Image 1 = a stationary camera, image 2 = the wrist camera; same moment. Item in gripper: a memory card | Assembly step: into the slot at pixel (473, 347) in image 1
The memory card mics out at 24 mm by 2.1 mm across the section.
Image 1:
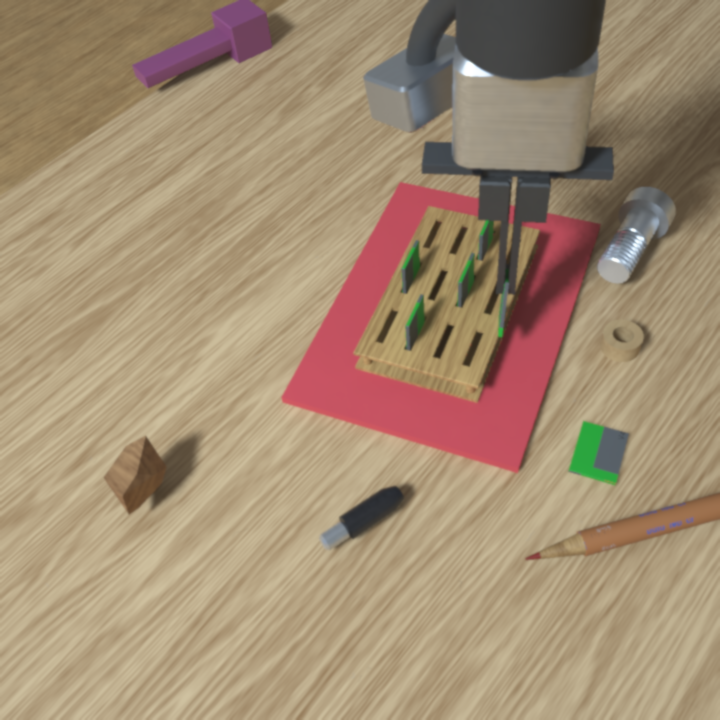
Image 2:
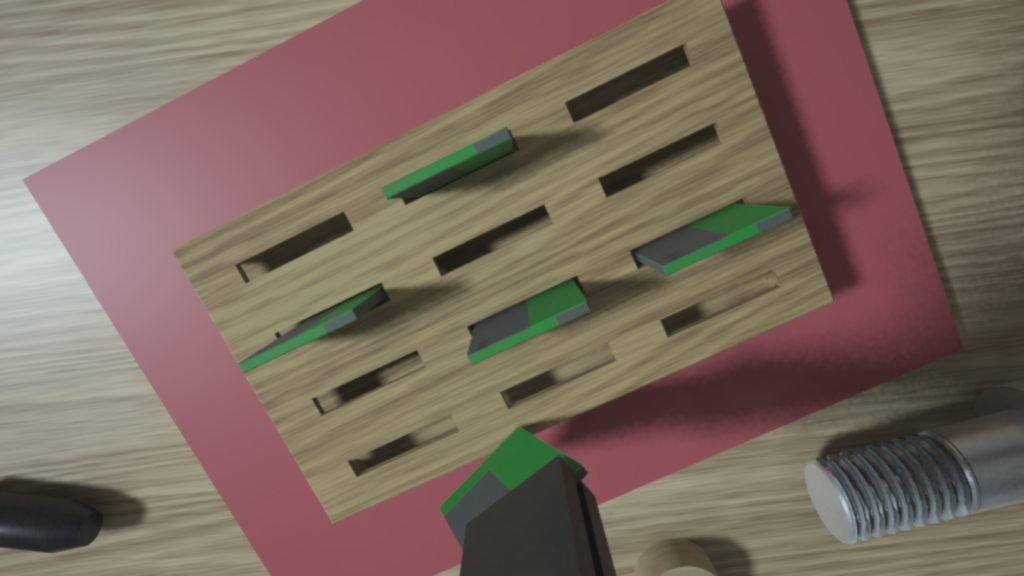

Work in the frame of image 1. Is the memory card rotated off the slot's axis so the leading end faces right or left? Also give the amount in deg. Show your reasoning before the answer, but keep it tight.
Leading end at (500, 326)
30 mm back along its center line: (506, 276)
If it were straight, that would be at (503, 289)
The difference has a component of 2.9 px right
At about 1.93 px/mm, that's 2.9 / 1.93 = 1.5 mm
Its tail end leans asin(1.5 / 30) = 3° that way, so its leading end points left
=> 3° left

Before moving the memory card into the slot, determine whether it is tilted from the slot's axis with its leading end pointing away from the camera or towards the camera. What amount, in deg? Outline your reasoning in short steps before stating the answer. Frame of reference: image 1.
If it were straight, the memory card would be seen about 40° from end-on
It's seen about 63° from end-on
Its tail end leans 63 - 40 = 23° away from the camera, so its leading end points towards the camera
=> 23° towards

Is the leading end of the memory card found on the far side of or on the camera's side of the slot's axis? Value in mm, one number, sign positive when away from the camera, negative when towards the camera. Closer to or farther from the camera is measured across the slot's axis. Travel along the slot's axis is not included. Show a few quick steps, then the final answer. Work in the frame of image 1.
Image 1: leading end at (500, 326), slot at (473, 347)
Image 2: leading end at (482, 468), slot at (403, 446)
Let g be the gap along the axis, d the offset away from image 1's camera, and s the offset to the right in image 1
s ≈ 13.8 mm
In image 1 it looks 12.2 mm out along the axis: 0.62 g + 0.78 d - 0.02 s = 12.2
In image 2 it looks -1.7 mm out along the axis: 0.48 g - 0.78 d + 0.4 s = -1.7
Solving: g = 4.8 mm, d = 12.2 mm
=> 12.2

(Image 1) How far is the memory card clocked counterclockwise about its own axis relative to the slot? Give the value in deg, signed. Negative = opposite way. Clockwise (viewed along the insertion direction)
14

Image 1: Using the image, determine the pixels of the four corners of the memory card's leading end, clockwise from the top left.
(498, 316), (502, 316), (501, 337), (497, 336)

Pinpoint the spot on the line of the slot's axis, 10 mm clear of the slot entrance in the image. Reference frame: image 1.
(473, 336)

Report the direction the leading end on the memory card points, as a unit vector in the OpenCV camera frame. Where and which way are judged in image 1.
[-0.03, 0.86, 0.51]

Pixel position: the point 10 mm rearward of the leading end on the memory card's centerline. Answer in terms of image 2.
(495, 482)

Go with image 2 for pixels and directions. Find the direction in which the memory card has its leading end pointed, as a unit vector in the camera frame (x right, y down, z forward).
[-0.33, 0.04, 0.94]

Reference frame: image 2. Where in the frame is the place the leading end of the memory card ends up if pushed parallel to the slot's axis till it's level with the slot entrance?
(483, 458)

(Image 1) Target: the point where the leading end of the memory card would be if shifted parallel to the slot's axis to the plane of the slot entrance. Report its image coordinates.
(499, 332)

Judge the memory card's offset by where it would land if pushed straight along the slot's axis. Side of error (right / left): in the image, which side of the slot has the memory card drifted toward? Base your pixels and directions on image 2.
Right

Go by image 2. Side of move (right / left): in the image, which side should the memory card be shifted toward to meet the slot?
Left
